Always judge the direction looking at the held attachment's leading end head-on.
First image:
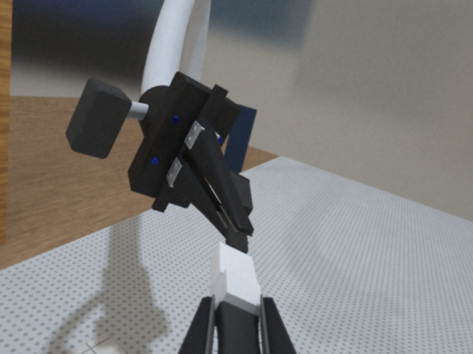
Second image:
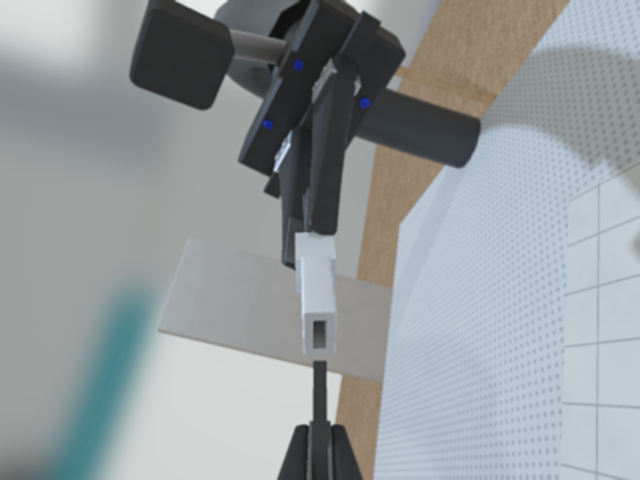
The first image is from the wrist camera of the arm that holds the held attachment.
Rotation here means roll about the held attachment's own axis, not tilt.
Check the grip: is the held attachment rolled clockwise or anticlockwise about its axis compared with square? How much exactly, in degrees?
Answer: 28° anticlockwise

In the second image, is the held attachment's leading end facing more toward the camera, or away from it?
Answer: Toward
